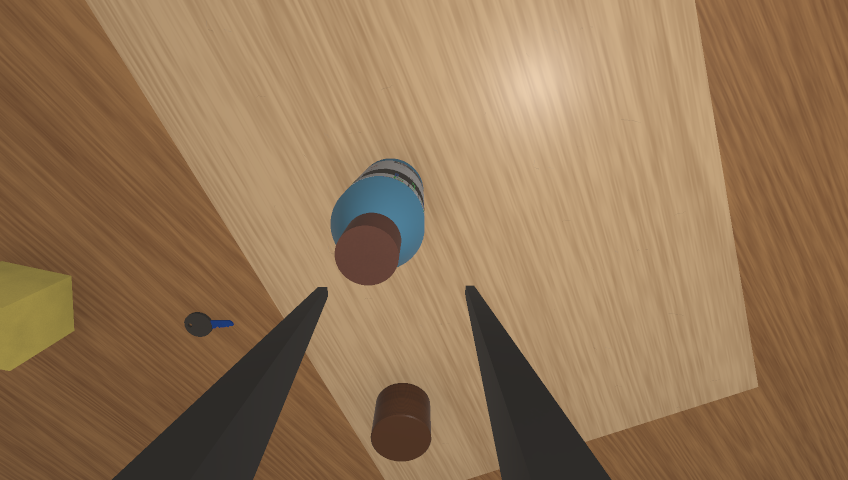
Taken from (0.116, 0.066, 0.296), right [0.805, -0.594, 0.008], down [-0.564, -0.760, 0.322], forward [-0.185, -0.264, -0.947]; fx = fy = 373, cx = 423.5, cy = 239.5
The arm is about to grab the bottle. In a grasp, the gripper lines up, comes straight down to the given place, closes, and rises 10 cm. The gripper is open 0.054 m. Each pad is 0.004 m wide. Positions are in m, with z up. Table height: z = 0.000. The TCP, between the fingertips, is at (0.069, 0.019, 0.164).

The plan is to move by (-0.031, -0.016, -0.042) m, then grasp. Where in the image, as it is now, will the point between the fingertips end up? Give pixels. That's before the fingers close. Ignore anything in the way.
(373, 308)

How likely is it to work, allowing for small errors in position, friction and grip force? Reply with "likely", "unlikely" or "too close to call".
unlikely
